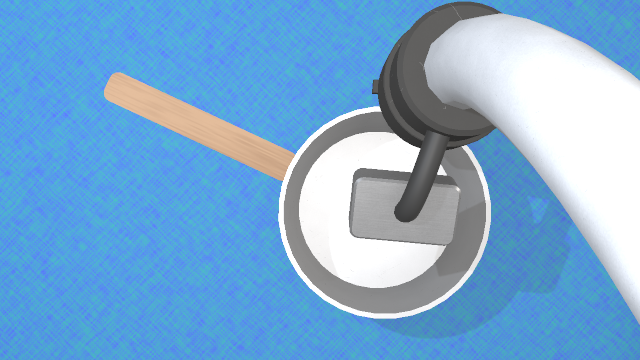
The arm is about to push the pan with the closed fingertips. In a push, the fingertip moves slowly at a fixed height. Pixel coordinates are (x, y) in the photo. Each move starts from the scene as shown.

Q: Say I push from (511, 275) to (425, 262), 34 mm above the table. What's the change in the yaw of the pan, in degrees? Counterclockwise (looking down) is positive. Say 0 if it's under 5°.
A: -12

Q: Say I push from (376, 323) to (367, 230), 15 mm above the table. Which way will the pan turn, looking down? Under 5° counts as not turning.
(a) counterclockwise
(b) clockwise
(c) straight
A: c

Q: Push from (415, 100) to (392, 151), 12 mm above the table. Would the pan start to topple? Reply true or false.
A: false

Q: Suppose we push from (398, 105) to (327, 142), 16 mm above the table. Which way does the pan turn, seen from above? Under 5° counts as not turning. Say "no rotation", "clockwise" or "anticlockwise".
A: anticlockwise

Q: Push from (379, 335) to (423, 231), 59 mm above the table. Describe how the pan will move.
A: It slides, and turns counterclockwise by about 25° (seen from above).

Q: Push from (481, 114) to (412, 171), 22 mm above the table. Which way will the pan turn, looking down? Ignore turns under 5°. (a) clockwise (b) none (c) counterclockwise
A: b
